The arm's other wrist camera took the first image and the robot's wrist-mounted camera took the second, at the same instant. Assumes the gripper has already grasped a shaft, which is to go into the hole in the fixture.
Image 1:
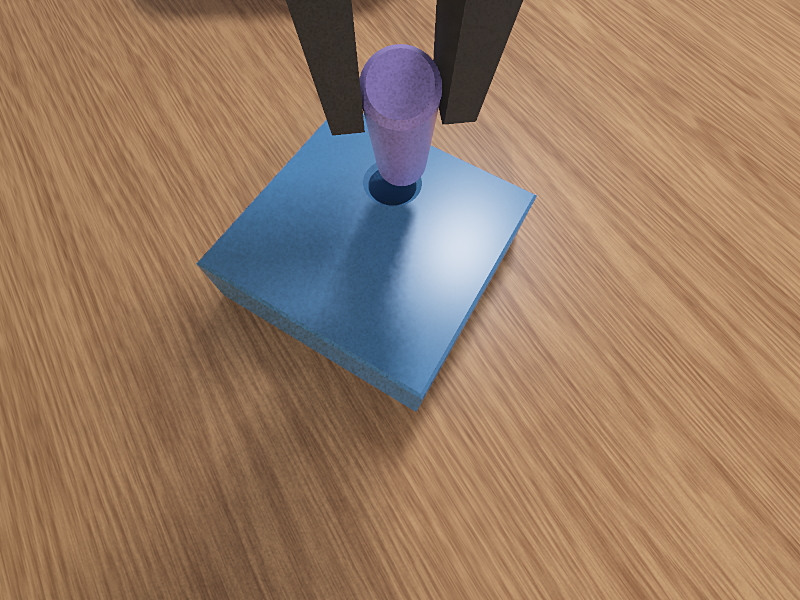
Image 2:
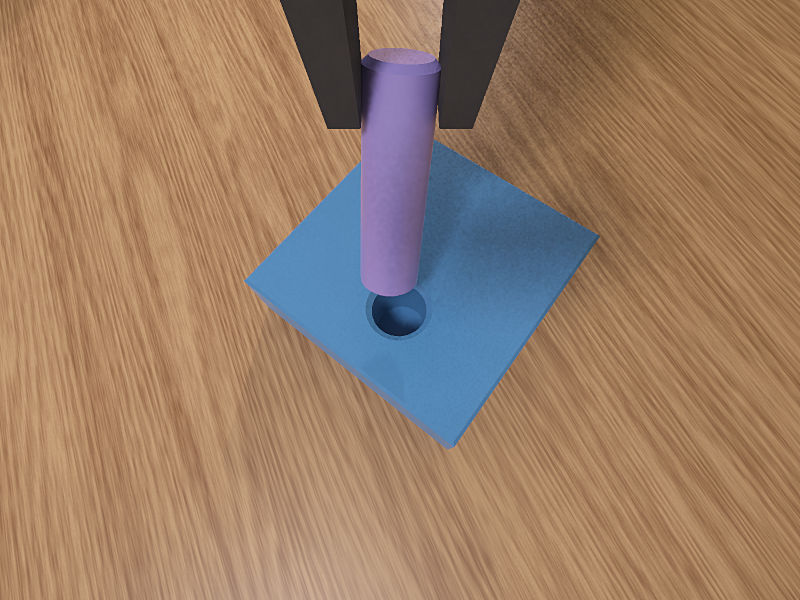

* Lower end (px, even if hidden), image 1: (401, 161)
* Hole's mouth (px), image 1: (392, 182)
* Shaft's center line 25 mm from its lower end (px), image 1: (401, 137)
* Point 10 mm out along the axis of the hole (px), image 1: (392, 162)
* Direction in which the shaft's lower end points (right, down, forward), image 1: [0.01, -0.07, 1.00]
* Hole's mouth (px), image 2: (398, 307)
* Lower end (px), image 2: (388, 281)
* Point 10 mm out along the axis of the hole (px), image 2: (397, 296)
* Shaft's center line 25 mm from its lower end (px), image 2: (393, 203)
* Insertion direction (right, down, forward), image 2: [0.03, 0.36, 0.93]
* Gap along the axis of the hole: 14 mm
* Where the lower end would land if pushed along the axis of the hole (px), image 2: (391, 298)
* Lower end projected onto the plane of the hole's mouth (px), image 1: (400, 188)

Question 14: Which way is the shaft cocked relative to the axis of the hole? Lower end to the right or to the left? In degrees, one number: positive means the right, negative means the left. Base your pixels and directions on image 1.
1.3

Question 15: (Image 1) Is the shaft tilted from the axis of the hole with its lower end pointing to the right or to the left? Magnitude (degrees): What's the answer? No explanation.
1.3 degrees right

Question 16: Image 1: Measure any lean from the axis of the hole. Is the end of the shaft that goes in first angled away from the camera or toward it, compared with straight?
away

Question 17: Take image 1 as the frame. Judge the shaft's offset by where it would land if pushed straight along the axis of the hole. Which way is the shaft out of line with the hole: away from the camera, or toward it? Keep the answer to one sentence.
It is out of line toward the camera.

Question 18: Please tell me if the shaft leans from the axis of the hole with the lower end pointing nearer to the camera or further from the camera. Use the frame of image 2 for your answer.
Nearer
